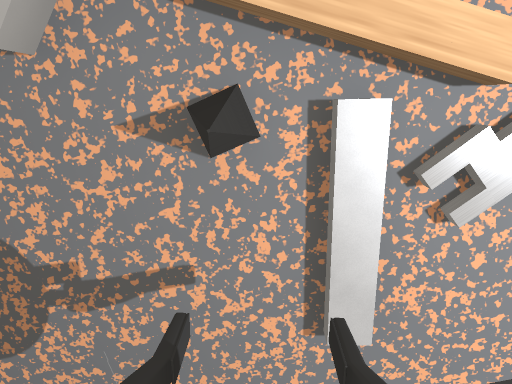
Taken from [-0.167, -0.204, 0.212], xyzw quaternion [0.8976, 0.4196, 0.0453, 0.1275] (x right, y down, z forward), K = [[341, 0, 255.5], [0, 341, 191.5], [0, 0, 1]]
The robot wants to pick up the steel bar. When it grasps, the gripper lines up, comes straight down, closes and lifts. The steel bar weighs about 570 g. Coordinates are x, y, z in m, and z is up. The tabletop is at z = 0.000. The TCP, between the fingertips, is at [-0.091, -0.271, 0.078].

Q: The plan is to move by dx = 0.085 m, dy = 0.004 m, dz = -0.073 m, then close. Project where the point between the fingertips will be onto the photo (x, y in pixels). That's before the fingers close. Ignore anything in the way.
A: [342, 336]

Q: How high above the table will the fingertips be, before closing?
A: 0.004 m

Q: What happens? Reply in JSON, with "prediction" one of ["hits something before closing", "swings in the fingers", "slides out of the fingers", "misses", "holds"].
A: {"prediction": "swings in the fingers"}

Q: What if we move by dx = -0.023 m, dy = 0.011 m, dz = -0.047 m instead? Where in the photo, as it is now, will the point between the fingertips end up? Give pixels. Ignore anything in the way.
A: [249, 237]

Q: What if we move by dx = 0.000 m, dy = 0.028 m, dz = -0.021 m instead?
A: [302, 270]

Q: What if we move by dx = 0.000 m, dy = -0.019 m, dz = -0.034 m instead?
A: [234, 306]

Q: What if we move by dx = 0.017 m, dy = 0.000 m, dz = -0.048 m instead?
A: [278, 293]

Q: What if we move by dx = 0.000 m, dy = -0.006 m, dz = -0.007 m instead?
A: [249, 324]
